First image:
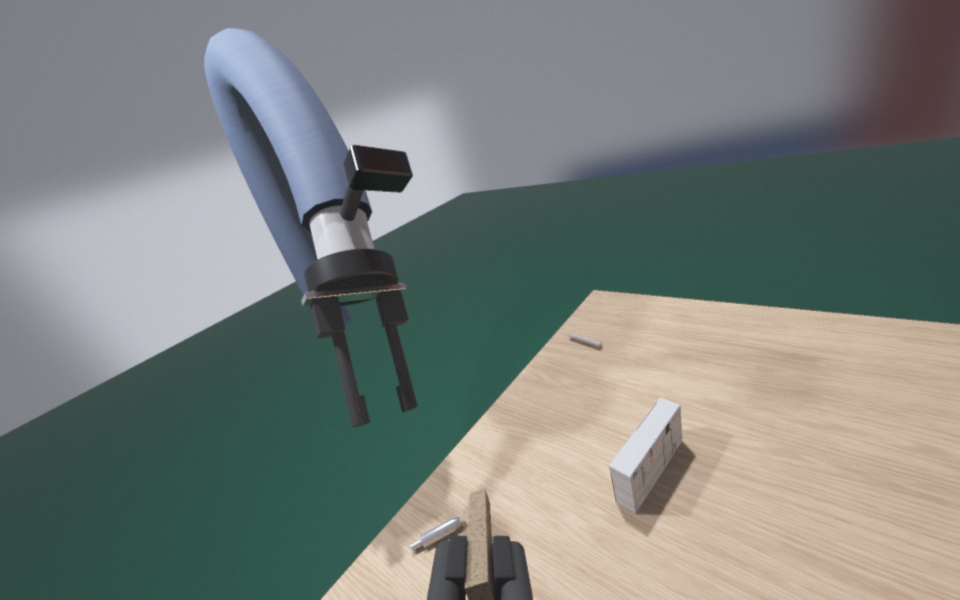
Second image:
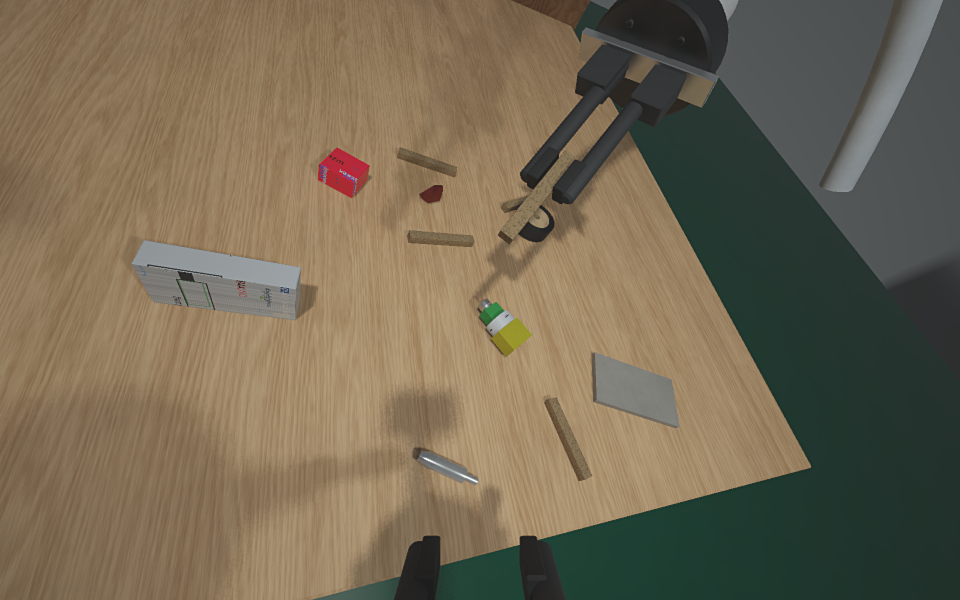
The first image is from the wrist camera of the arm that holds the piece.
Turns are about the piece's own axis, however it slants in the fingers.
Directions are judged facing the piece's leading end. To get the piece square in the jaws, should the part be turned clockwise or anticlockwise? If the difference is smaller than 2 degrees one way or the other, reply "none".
anticlockwise
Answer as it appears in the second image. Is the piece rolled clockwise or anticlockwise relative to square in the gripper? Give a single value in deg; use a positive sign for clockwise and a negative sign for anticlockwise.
18
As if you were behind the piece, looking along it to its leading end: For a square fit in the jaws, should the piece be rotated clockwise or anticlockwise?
clockwise
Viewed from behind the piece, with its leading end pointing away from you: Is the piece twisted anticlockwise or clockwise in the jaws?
anticlockwise
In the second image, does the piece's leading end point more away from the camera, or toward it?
toward
